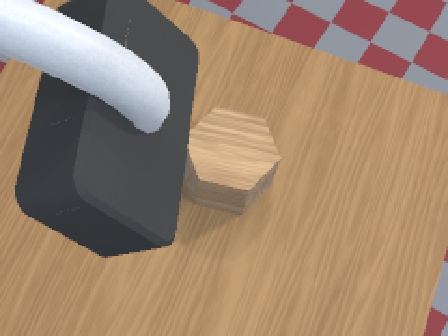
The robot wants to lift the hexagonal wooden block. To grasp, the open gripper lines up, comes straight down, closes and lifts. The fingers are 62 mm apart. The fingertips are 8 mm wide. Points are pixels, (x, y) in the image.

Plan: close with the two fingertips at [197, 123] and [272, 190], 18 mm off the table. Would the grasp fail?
No
